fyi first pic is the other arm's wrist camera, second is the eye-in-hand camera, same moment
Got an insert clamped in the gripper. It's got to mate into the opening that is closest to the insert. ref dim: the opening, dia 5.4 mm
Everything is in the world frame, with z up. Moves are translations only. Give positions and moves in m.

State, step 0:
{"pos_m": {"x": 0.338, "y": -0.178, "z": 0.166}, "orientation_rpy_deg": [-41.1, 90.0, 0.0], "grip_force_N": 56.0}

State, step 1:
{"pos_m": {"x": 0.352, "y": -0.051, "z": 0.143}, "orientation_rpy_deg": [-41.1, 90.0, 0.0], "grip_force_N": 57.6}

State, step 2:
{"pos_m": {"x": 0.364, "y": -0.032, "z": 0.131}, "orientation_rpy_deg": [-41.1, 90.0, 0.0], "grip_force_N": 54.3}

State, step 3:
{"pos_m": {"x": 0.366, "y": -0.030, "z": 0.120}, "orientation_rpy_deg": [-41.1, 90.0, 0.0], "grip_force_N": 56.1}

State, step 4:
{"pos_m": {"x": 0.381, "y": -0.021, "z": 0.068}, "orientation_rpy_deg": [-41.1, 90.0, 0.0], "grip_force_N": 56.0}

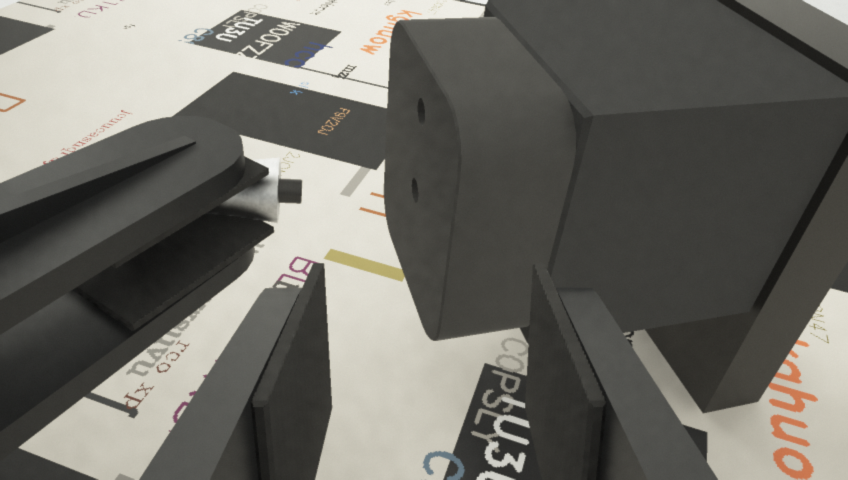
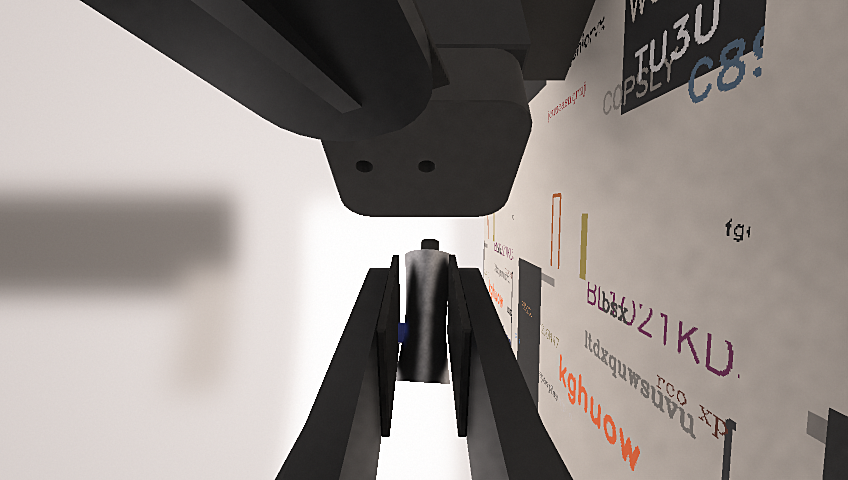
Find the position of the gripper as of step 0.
{"x": 0.338, "y": -0.178, "z": 0.166}
